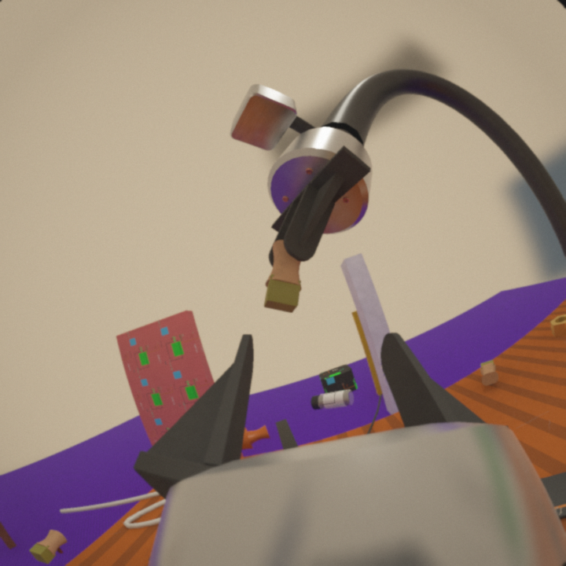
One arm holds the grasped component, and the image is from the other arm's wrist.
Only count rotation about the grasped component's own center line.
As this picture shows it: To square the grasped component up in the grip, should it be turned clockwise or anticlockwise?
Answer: Clockwise
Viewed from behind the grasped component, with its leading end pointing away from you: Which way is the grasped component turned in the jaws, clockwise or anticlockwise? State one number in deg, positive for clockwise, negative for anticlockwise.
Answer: 17
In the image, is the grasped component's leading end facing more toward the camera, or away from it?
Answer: Toward
